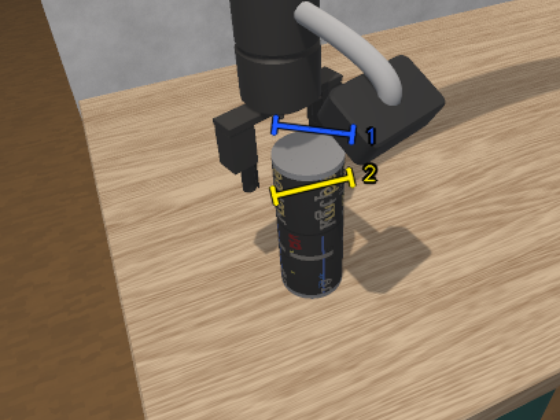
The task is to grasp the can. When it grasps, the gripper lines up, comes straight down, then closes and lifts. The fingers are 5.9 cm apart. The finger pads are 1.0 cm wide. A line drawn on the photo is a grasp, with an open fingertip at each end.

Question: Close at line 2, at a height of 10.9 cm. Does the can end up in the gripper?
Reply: Yes
